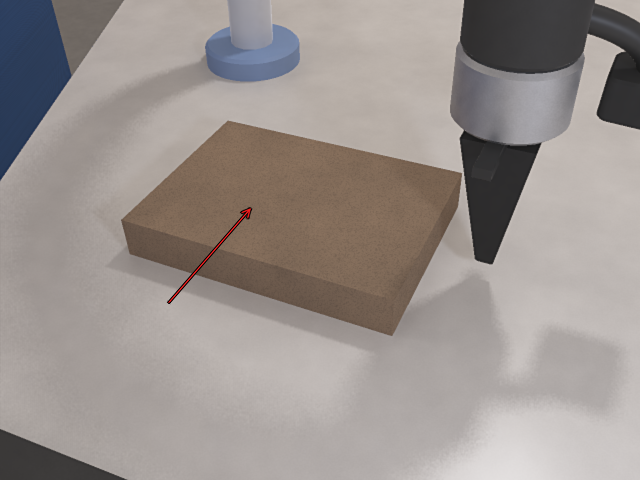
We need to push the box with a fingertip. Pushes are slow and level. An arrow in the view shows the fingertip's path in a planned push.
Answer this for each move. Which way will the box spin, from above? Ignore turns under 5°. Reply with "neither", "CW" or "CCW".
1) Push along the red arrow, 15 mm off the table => CW
